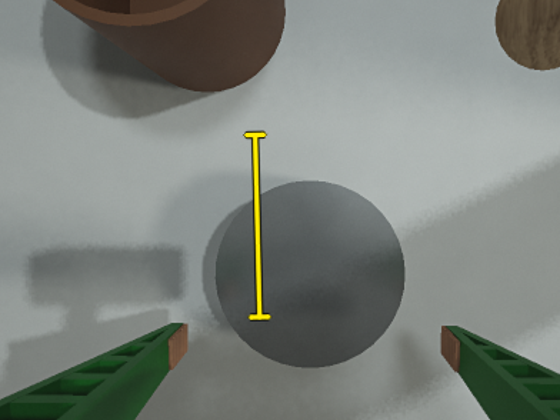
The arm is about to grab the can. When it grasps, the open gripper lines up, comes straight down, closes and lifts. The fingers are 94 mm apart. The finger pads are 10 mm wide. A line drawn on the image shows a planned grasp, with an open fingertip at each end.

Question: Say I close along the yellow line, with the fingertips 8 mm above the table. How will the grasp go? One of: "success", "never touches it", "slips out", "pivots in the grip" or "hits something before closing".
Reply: hits something before closing
